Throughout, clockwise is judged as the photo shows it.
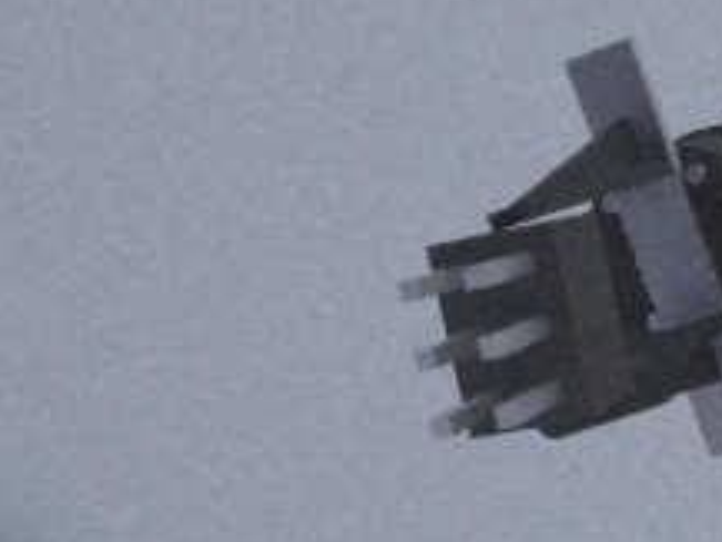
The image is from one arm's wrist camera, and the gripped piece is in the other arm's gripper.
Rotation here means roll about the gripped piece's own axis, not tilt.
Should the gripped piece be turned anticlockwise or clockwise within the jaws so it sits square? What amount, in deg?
Anticlockwise, 7°
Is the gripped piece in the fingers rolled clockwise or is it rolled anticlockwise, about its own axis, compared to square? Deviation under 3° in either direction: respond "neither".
Clockwise
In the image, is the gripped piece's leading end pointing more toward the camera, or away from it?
Toward
